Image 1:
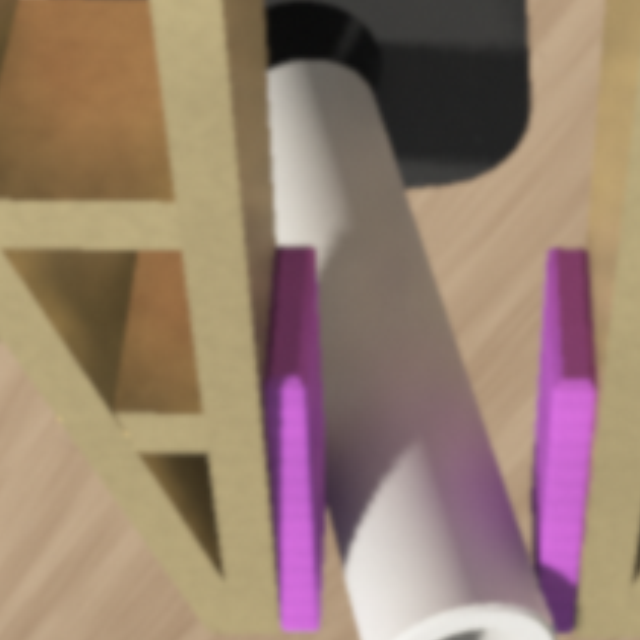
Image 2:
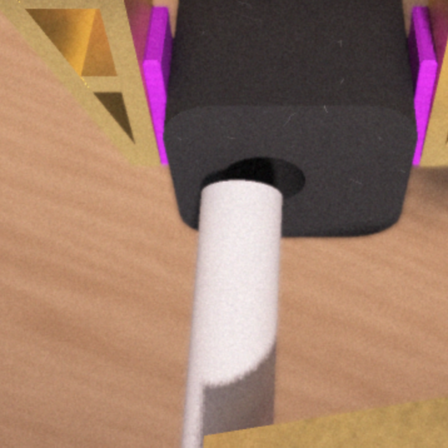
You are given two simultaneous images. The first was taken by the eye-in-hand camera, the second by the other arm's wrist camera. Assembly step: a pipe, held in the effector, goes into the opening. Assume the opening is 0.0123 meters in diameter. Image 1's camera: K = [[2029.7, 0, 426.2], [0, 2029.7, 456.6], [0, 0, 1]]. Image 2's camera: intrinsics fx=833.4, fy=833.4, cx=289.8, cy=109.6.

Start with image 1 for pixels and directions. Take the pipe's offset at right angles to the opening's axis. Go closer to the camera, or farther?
Closer.

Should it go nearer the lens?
Yes

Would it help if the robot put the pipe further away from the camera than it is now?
No

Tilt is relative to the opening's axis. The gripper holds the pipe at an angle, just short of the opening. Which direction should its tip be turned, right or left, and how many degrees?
Right, 10 degrees
